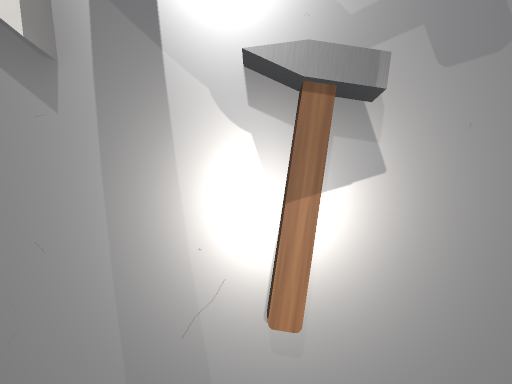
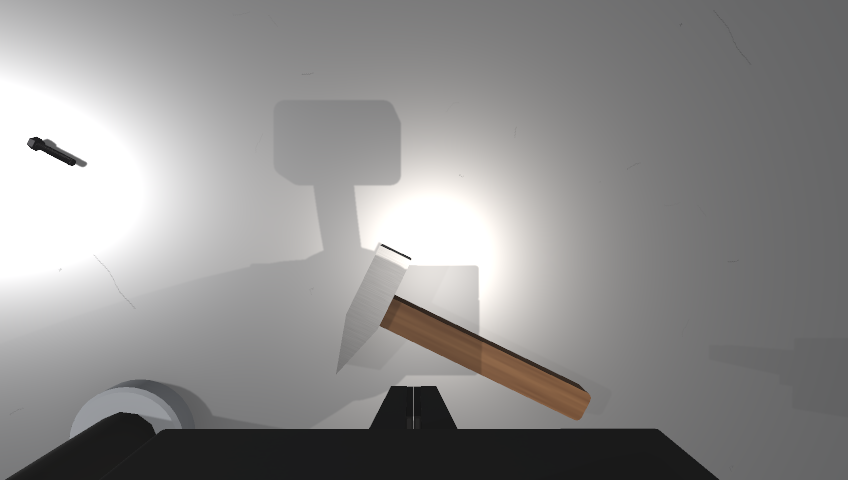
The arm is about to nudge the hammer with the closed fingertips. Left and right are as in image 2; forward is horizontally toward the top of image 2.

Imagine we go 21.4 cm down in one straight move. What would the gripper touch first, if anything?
The hammer
